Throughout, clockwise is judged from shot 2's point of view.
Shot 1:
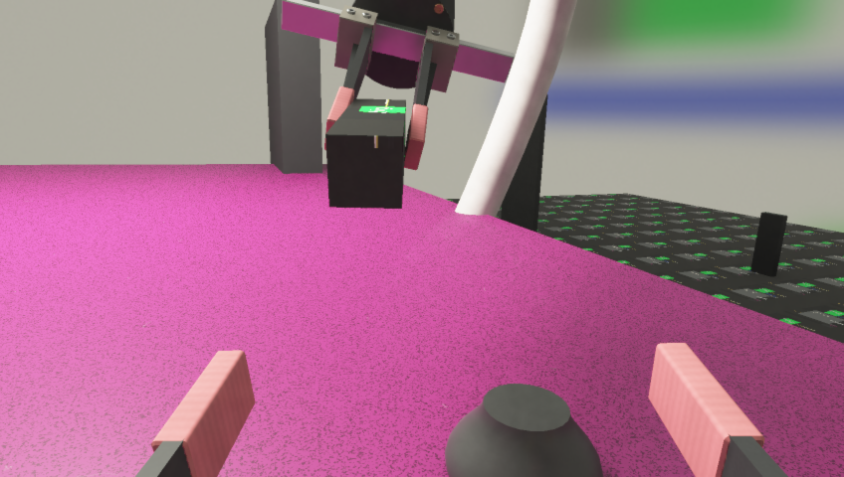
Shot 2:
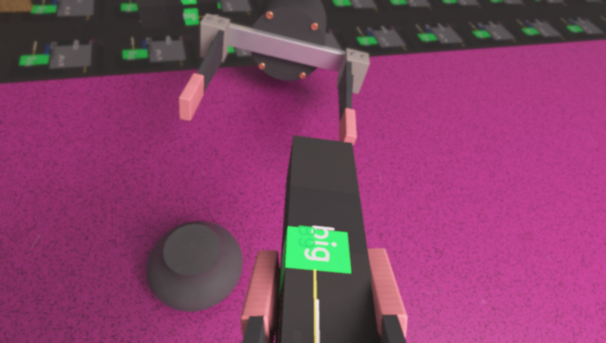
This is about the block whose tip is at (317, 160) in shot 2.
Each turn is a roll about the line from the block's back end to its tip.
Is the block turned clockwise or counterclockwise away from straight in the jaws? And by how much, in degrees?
clockwise, 11.3°
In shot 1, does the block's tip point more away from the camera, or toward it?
toward
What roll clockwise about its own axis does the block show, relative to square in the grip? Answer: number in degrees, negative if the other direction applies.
11.3
